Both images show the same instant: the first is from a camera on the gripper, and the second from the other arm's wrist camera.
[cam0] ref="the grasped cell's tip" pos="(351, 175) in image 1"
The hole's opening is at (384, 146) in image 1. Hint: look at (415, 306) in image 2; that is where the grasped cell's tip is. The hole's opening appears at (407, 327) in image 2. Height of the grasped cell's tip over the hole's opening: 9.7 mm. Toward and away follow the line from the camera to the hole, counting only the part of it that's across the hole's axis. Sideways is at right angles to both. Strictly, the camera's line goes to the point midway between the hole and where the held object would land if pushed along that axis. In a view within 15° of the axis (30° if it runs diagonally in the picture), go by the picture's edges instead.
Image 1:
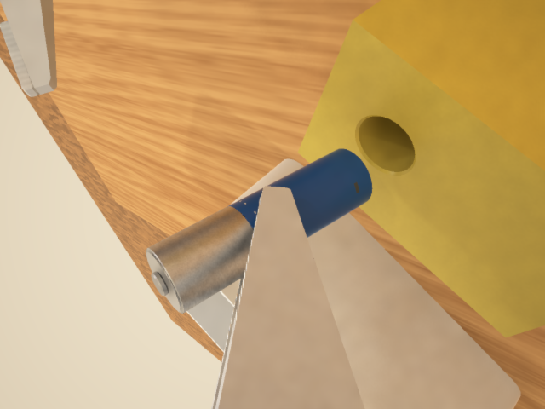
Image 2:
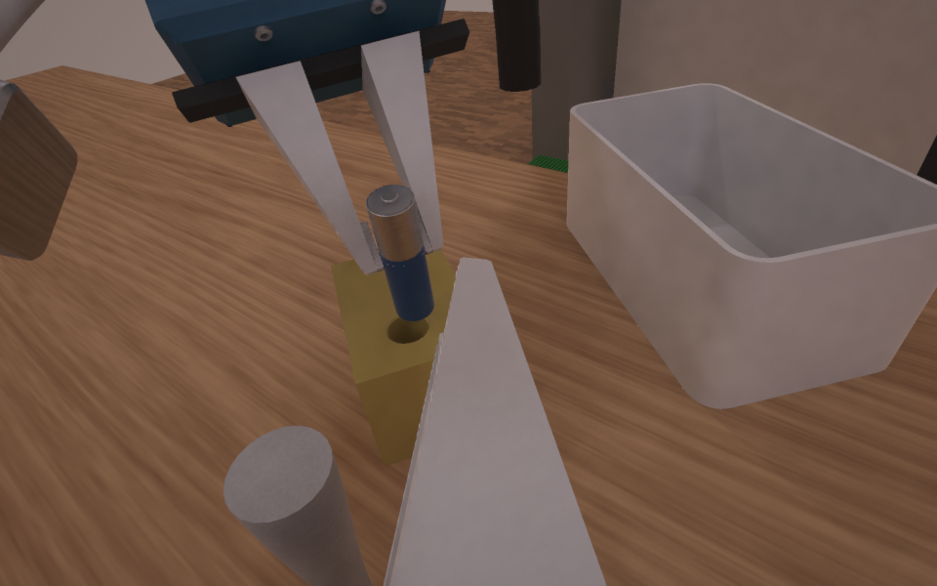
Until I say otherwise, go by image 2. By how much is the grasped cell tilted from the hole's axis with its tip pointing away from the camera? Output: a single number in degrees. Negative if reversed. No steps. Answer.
+11
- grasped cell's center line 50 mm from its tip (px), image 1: (162, 281)
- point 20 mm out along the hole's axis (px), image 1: (332, 195)
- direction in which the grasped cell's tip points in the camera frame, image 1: [0.79, -0.43, 0.43]
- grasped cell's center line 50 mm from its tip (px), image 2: (390, 199)
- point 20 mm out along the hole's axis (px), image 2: (398, 285)
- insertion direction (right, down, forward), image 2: [0.10, 0.78, 0.62]
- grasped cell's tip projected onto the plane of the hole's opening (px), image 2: (419, 325)
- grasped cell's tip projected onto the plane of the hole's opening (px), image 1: (374, 153)
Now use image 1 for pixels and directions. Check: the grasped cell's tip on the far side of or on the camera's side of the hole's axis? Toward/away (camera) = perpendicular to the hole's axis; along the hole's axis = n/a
far side
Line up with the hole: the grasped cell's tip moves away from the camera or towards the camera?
towards
